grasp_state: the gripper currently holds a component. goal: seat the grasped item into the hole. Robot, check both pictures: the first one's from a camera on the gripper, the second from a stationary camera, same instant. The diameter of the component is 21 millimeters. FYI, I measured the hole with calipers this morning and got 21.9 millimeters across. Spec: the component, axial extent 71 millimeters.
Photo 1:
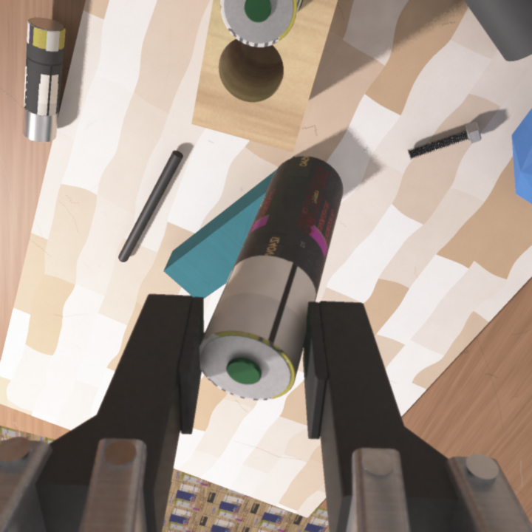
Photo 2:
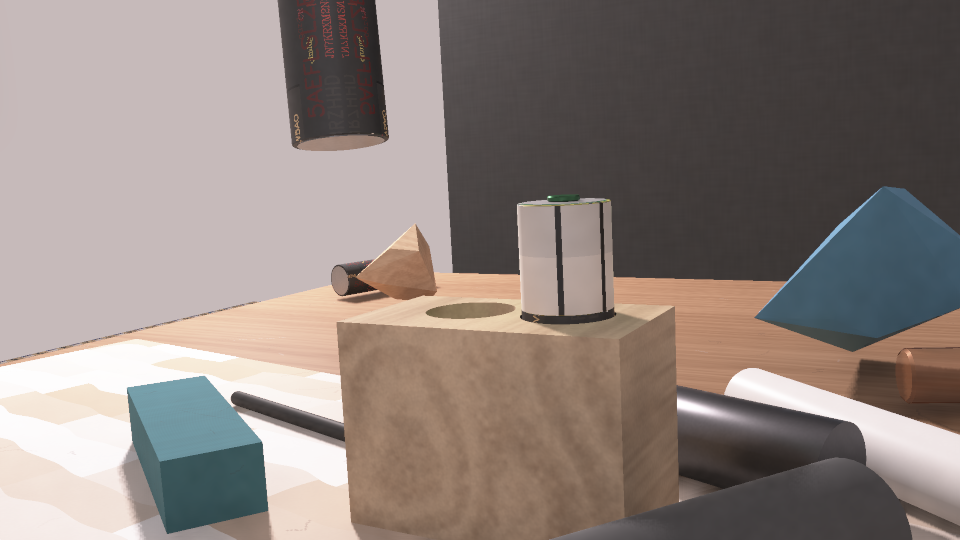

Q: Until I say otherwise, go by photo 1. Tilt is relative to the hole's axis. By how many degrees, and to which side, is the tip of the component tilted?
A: 5° to the right

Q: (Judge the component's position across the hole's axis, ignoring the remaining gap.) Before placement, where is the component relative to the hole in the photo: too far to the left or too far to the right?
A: It's too far to the right.

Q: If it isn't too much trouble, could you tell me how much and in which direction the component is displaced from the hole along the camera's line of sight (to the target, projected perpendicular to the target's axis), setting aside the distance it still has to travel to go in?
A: 14.8 mm away from the camera

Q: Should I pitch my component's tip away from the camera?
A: Yes.

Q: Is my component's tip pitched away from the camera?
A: No.

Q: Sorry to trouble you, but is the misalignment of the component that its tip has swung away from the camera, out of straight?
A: No
